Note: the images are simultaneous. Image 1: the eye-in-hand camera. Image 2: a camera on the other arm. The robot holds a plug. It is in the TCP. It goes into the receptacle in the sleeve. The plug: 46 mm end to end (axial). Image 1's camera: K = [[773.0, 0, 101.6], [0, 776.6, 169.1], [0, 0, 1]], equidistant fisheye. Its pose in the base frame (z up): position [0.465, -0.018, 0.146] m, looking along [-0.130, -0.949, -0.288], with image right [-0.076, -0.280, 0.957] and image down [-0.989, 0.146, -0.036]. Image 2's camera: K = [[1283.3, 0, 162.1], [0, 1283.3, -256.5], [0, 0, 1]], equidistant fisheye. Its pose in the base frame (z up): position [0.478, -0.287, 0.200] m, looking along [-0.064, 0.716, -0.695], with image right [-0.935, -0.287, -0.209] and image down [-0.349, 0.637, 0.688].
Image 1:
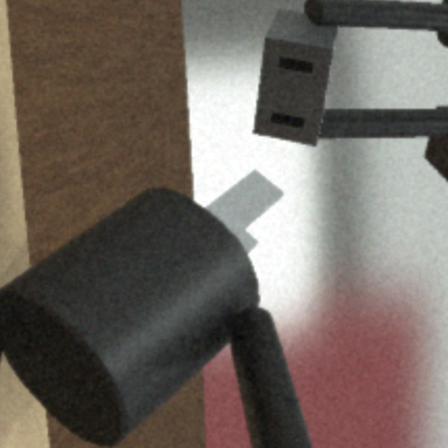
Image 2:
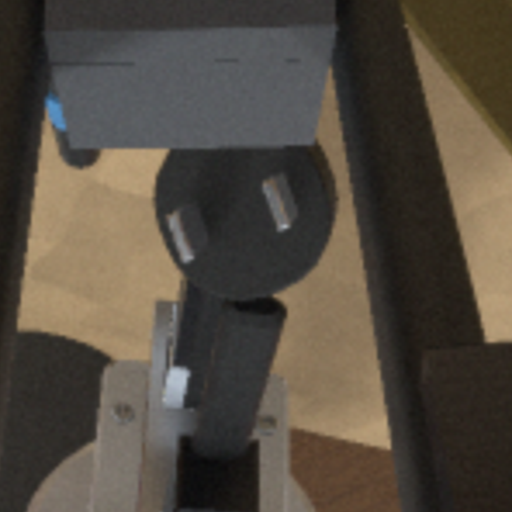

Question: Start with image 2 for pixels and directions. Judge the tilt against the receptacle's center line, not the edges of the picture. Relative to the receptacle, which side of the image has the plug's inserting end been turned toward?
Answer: Left
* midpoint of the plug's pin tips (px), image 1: (257, 207)
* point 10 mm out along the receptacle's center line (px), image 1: (285, 110)

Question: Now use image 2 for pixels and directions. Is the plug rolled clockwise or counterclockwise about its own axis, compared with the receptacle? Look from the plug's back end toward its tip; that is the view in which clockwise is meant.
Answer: clockwise

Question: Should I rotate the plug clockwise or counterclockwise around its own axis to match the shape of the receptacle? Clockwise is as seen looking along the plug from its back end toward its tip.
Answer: counterclockwise
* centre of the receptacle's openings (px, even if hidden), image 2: (191, 78)
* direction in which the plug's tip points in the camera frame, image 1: [0.69, -0.44, 0.57]
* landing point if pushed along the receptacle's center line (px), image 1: (288, 111)

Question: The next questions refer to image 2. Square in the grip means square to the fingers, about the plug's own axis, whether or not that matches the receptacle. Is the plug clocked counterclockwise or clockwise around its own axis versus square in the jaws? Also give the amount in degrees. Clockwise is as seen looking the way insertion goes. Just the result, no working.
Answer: clockwise, 15°
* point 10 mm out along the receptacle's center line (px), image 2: (191, 119)

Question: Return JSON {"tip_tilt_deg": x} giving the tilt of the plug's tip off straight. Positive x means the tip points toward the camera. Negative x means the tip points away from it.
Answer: {"tip_tilt_deg": 25}

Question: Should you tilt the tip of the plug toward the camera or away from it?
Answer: away
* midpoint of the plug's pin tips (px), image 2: (227, 221)
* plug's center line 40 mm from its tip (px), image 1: (86, 345)
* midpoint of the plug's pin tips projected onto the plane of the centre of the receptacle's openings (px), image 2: (235, 77)
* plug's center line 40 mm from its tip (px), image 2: (256, 195)

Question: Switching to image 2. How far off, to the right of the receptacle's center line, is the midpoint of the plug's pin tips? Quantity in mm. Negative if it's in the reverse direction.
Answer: +4

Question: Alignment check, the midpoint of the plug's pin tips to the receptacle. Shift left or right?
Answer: left
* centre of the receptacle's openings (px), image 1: (291, 93)
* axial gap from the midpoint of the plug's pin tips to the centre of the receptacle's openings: 43 mm
